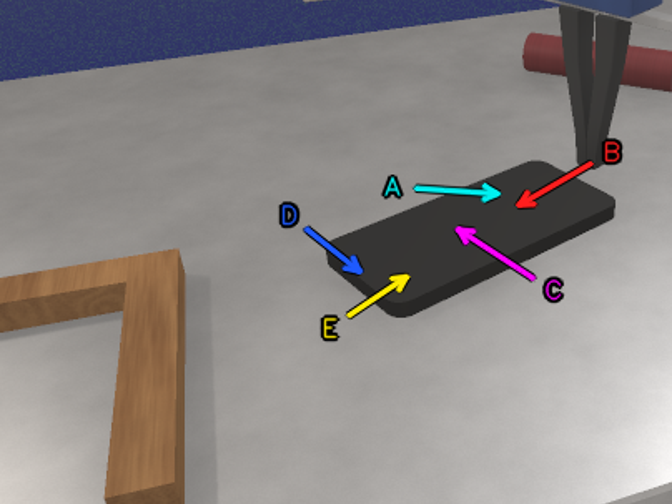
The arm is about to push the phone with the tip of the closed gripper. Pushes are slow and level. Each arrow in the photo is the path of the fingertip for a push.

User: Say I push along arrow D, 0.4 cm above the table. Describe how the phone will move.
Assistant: It slides, and turns counterclockwise by about 20° (seen from above).
